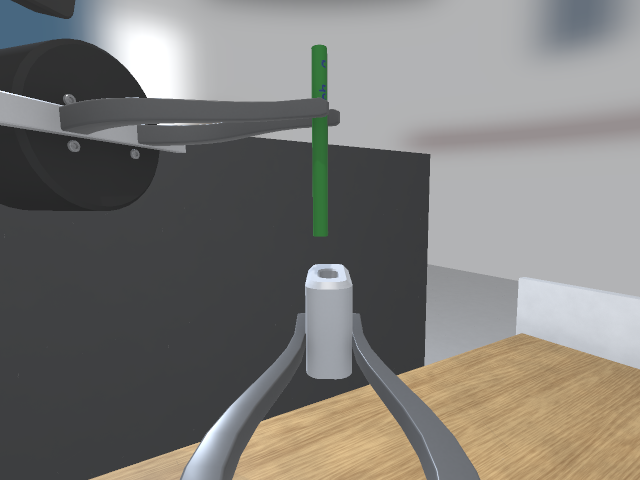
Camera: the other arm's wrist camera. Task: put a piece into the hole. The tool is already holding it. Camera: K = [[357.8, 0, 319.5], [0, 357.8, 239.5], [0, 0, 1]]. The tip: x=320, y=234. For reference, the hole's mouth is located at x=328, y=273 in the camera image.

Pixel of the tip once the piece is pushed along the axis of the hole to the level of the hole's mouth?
x=321, y=273
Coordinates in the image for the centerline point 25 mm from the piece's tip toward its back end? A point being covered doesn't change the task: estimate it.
x=320, y=172
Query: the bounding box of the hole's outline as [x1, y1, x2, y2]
[319, 268, 338, 277]
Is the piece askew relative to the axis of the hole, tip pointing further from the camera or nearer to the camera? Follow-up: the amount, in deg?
0°
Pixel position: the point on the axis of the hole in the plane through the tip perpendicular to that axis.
x=328, y=234
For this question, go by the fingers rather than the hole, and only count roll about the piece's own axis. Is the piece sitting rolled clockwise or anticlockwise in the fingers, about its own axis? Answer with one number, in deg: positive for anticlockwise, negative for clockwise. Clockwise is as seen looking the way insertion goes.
15
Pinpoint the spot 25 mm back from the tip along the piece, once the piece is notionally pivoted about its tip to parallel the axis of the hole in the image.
x=320, y=172
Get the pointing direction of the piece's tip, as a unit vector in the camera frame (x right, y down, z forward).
[0.01, 0.99, 0.13]
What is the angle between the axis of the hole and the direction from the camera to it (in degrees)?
77°
